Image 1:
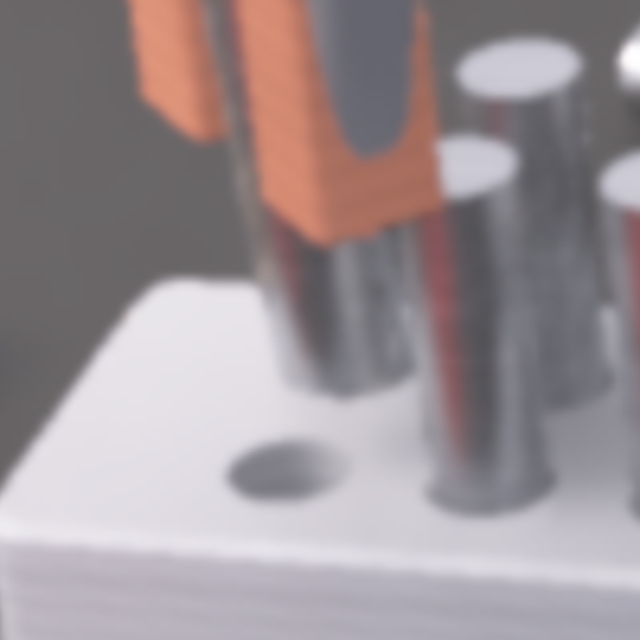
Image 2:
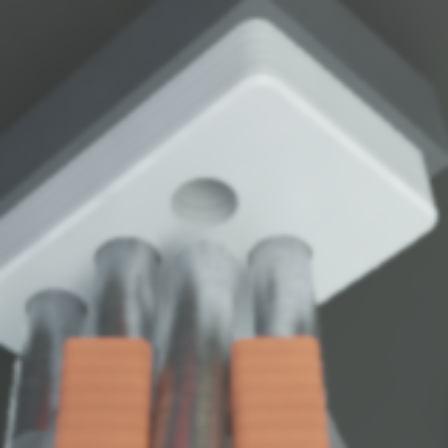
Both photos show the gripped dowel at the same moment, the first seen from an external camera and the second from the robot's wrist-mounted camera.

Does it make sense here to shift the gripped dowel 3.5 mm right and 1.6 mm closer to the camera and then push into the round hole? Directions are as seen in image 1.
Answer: Not yet. That move goes the wrong way. Swing the gripped dowel's rear end 3 degrees right and 7 degrees farther from the camera, pivoting on its tip. Shift the gripped dowel 3.5 mm left and 1.6 mm closer to the camera. Then guide it straight in.
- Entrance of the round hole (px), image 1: (289, 470)
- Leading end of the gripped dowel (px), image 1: (335, 360)
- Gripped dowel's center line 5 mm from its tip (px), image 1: (322, 291)
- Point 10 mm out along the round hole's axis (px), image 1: (270, 322)
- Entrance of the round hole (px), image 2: (204, 203)
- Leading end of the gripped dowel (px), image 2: (206, 266)
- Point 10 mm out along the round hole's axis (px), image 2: (206, 267)
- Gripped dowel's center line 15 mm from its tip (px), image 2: (196, 361)
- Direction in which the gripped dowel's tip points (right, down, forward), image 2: [0.11, -0.45, 0.88]
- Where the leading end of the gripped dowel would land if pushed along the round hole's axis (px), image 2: (204, 228)
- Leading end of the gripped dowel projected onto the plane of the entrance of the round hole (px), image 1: (346, 450)
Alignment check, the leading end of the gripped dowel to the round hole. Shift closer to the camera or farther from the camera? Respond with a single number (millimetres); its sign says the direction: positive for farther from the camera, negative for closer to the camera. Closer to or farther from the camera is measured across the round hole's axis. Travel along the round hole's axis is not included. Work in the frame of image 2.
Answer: -3.9
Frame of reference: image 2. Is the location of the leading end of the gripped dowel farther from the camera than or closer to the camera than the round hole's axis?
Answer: Farther
